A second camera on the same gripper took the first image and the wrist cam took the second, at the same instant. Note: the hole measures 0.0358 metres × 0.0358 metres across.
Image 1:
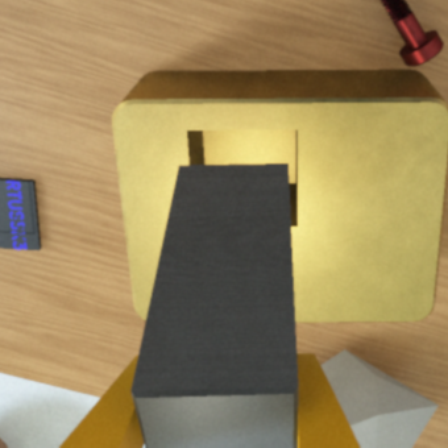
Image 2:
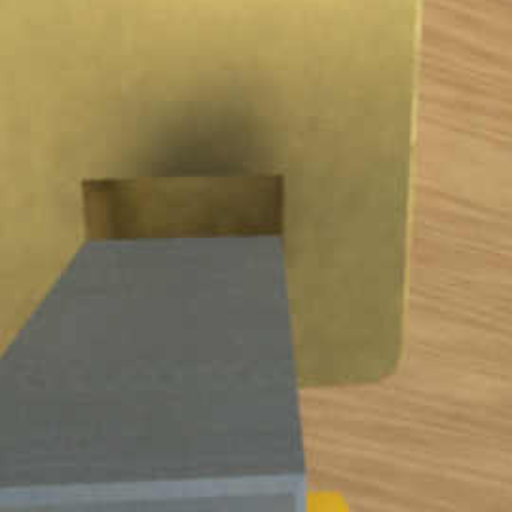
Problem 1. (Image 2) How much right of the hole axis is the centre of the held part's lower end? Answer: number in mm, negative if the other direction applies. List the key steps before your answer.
Tip at [186, 331], hole at [186, 267]
Gap along the axis ≈ 18.9 mm
Pushed straight in, it lands at [191, 272]
Its miss has a component of 5.8 px right
Scale that way ≈ 5.46 px/mm
Offset = 5.8 / 5.46 = 1.1 mm
=> +1.1

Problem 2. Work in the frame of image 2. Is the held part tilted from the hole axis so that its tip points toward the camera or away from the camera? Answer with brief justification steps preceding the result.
Tip at [186, 331]
30 mm back along its center line: [166, 420]
If it were straight, that would be at [173, 466]
The difference has a component of 41.2 px toward the camera
At about 6.56 px/mm, that's 41.2 / 6.56 = 6.3 mm
Its rear end leans asin(6.3 / 30) = 12° that way, so its tip points away from the camera
=> away

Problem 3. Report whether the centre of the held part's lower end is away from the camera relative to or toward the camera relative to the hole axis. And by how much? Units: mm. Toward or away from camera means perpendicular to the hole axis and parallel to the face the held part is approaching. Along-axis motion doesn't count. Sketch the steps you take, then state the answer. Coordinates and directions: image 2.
Image 2: tip at [186, 331], hole at [186, 267]
Image 1: tip at [236, 204], hole at [244, 180]
Let g be the gap along the axis, d the offset away from image 2's camera, and s the offset to the right in image 2
s ≈ 1.1 mm
In image 2 it looks 10.1 mm out along the axis: 0.49 g + 0.87 d - 0.01 s = 10.1
In image 1 it looks 7.5 mm out along the axis: 0.44 g - 0.9 d + 0.04 s = 7.5
Solving: g = 18.9 mm, d = 1.0 mm
=> away, 1.0 mm

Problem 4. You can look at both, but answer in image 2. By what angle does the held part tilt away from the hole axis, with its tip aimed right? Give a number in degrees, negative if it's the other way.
+3

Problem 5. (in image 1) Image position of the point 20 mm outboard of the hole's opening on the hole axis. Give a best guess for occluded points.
[239, 208]

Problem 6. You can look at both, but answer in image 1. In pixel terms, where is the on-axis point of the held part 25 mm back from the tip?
[232, 264]

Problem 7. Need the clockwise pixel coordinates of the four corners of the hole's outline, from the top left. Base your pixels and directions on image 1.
[186, 130], [297, 129], [297, 226], [193, 227]

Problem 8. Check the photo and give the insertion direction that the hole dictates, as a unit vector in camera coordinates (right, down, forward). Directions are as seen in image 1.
[-0.01, -0.36, 0.93]

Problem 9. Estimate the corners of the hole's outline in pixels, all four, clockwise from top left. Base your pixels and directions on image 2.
[81, 179], [283, 174], [283, 347], [93, 356]

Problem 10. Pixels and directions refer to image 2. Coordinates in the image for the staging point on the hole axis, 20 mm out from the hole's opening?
[179, 330]

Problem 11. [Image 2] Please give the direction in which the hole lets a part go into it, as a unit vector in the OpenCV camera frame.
[-0.09, -0.27, 0.96]

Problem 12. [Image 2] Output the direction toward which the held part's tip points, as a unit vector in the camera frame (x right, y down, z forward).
[-0.07, -0.06, 1.00]

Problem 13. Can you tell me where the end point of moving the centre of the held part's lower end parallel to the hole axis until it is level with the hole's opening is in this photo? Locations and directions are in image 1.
[241, 177]

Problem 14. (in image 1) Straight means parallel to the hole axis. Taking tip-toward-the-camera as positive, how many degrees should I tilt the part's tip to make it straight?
-12 degrees

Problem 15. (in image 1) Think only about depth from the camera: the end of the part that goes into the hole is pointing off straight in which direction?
Toward the camera
